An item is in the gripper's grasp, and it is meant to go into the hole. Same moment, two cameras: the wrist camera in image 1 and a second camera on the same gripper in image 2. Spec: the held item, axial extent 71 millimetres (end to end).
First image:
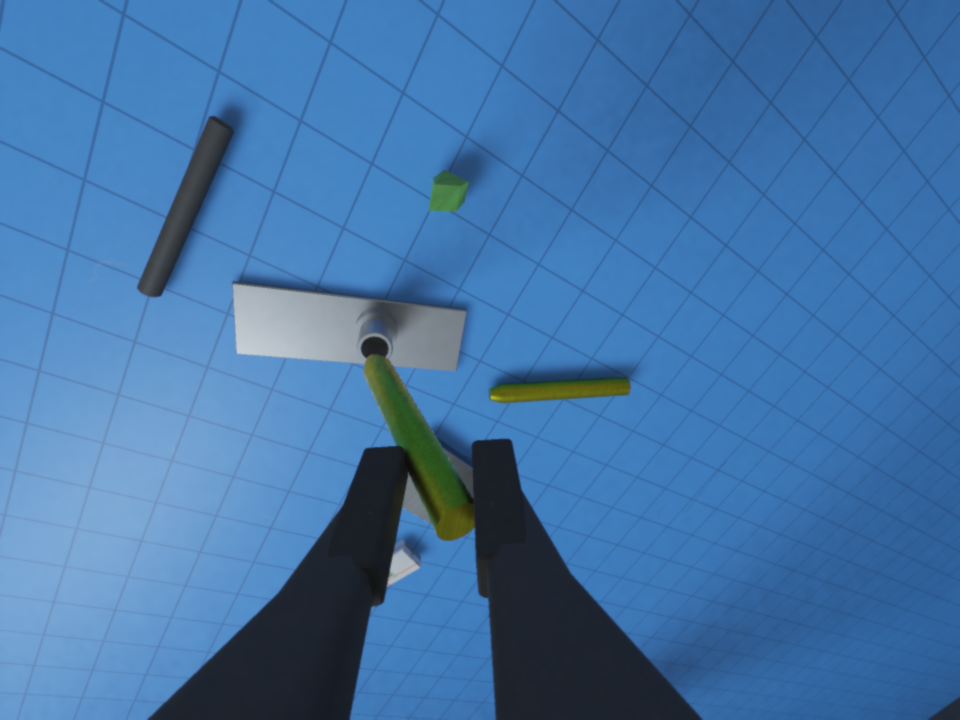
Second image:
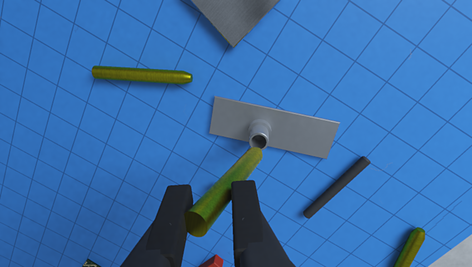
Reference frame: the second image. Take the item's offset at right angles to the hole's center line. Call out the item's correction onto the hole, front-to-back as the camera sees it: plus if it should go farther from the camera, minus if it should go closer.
-0.8 mm
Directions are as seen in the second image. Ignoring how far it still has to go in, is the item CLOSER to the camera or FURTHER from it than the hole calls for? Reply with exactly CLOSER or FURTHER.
FURTHER
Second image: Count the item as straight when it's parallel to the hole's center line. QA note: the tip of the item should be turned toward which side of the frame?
Left
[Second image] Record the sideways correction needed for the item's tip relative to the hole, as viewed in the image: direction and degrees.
Left, 15°
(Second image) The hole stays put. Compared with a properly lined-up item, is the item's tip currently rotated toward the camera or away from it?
The tip is rotated 3° away from the camera.
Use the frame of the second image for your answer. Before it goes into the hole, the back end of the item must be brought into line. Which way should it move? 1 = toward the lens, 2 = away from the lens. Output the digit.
2
